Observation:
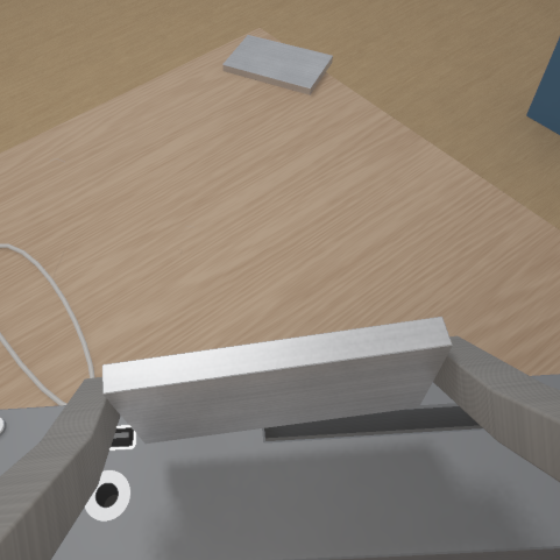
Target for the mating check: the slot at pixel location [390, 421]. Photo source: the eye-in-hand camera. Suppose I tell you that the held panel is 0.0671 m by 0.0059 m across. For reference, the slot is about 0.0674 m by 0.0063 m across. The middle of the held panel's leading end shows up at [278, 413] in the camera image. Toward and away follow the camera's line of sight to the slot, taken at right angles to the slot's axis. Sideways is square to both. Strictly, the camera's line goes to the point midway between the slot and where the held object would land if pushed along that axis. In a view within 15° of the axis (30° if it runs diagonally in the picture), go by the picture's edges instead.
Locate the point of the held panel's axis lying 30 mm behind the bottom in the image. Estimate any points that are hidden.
[273, 372]
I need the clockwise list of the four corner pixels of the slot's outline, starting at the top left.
[263, 417], [515, 401], [524, 425], [265, 440]
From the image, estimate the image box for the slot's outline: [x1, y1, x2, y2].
[263, 401, 524, 440]
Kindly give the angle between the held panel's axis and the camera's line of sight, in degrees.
16°
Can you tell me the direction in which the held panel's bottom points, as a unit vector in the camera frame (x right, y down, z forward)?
[0.14, 0.57, 0.81]
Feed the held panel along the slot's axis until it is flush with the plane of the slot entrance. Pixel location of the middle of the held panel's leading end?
[277, 436]
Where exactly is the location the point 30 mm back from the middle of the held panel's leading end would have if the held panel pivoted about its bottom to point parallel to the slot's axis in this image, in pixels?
[280, 358]
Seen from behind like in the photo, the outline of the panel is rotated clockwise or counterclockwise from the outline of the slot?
counterclockwise
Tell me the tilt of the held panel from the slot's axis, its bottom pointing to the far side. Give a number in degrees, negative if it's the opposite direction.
+7
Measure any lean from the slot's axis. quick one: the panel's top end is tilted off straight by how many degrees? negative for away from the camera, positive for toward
+7°
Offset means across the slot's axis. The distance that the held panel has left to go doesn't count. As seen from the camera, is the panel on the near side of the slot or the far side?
near
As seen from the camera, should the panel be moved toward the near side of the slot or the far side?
far
